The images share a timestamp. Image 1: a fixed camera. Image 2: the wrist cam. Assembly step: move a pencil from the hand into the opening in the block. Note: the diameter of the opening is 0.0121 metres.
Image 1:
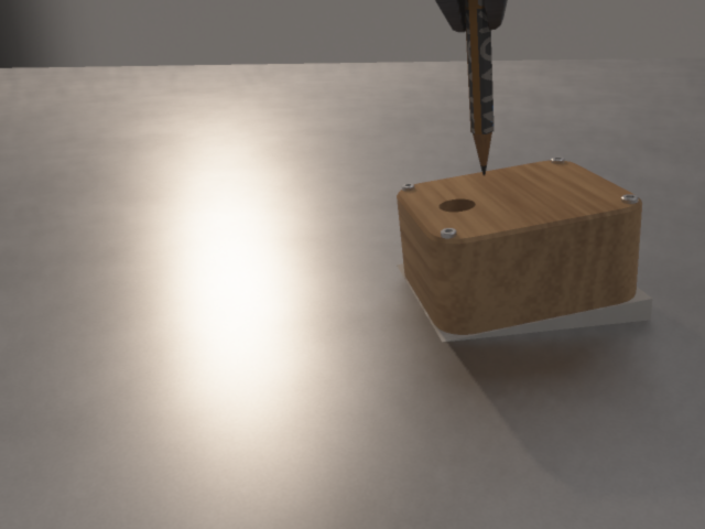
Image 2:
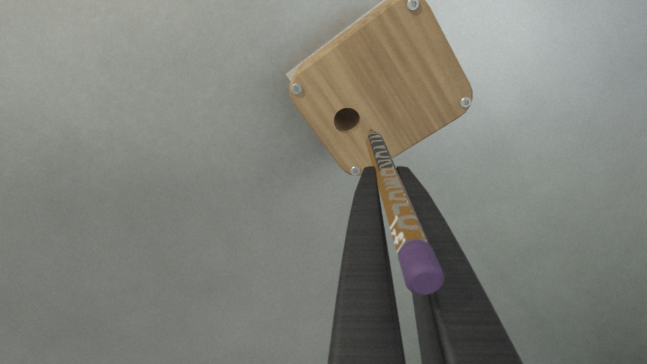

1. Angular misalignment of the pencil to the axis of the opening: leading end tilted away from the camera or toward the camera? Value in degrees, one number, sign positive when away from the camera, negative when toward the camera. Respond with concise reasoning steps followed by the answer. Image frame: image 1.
Leading end at [484, 175]
30 mm back along its center line: [480, 78]
If it were straight, that would be at [480, 78]
The difference has a component of 0.0 px toward the camera
At about 0.6 px/mm, that's 0.0 / 0.6 = 0.0 mm
Its rear end leans asin(0.0 / 30) = 0° that way
So: 0

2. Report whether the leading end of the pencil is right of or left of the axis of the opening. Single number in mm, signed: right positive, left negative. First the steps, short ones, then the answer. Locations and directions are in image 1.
Leading end at [484, 175], opening at [457, 205]
Gap along the axis ≈ 10.8 mm
Pushed straight in, it lands at [485, 207]
Its miss has a component of 28.1 px right
Scale that way ≈ 3.11 px/mm
Offset = 28.1 / 3.11 = 9.0 mm
So: 9.0

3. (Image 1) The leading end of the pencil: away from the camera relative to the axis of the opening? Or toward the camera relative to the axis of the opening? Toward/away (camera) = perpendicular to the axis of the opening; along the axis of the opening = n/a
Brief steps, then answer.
Image 1: leading end at [484, 175], opening at [457, 205]
Image 2: leading end at [370, 129], opening at [347, 120]
Let g be the gap along the axis, d the offset away from image 1's camera, and s the offset to the right in image 1
s ≈ 9.0 mm
In image 1 it looks 8.8 mm out along the axis: 0.94 g + 0.35 d - 0.01 s = 8.8
In image 2 it looks 5.6 mm out along the axis: 0.27 g - 0.96 d - 0.1 s = 5.6
Solving: g = 10.8 mm, d = -3.7 mm
So: Toward
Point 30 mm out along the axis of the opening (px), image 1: [451, 114]
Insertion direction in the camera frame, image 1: [0.13, 0.90, 0.42]
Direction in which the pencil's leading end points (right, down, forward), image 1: [0.13, 0.90, 0.42]
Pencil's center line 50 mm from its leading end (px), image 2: [387, 177]
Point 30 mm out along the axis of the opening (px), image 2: [350, 141]
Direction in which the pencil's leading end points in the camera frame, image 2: [0.02, -0.42, 0.91]
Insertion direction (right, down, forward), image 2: [0.02, -0.42, 0.91]
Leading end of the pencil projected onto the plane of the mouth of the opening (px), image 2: [368, 123]

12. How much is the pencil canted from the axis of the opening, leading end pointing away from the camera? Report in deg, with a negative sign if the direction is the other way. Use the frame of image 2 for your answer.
0
